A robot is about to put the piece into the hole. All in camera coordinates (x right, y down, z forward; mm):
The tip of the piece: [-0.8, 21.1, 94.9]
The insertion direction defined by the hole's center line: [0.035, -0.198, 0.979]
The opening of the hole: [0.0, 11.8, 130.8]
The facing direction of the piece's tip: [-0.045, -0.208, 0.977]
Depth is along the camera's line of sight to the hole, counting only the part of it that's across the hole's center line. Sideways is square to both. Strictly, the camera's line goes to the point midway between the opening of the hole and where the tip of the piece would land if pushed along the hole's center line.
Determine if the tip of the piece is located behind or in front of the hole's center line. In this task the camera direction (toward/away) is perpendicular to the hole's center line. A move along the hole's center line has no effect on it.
behind
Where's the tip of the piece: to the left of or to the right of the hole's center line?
right
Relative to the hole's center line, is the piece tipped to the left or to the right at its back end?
right
